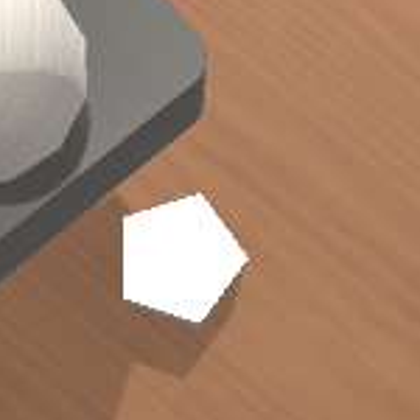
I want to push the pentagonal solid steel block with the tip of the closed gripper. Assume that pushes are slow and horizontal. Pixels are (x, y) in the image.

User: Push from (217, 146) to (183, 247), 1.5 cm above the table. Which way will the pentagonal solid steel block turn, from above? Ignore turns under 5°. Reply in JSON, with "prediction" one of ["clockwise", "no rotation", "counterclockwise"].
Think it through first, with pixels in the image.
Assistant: In the image, it goes mostly down.
The center of mass is at (179, 261).
The push's line passes through the center of mass.
Pushing down, through the center of mass, slides it with almost no turn.
Answer: {"prediction": "no rotation"}
